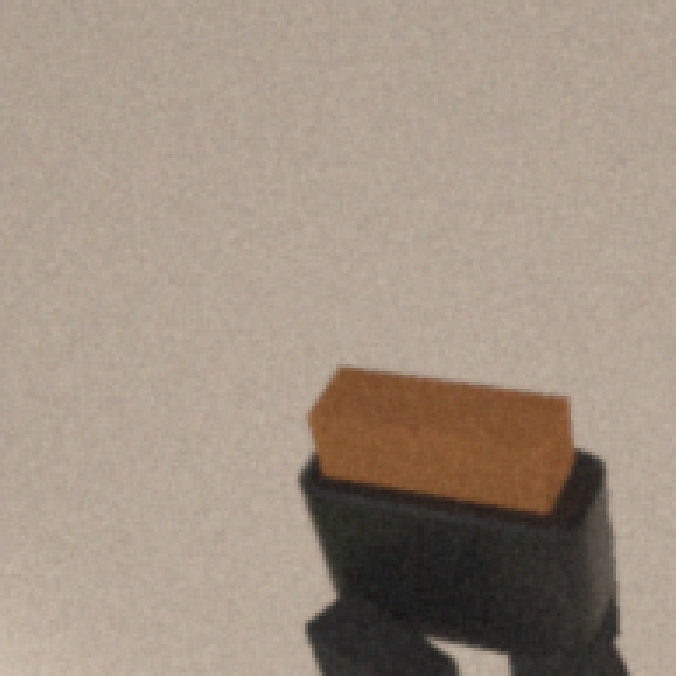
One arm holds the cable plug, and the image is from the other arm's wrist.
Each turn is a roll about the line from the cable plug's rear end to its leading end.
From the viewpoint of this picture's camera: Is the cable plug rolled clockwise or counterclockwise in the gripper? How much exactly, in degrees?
23° counterclockwise
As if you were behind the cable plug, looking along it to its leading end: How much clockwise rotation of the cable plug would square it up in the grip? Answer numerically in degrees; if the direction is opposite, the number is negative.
-23
